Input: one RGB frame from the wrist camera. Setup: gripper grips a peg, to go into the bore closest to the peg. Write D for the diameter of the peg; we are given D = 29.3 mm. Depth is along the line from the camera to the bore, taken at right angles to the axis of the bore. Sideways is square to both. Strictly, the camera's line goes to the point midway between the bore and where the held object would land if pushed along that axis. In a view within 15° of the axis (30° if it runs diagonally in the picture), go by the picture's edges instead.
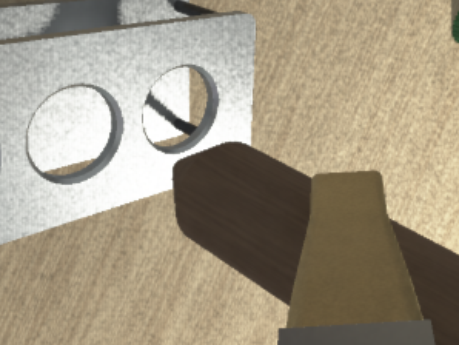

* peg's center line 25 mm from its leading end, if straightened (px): (241, 201)
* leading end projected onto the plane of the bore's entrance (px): (86, 117)
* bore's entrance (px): (77, 135)
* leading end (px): (181, 168)
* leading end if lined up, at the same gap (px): (170, 188)
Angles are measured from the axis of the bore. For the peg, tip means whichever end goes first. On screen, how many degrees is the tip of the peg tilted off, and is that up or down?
2°, up
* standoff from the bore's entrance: 48 mm
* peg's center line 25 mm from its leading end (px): (239, 203)
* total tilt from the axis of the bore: 2°
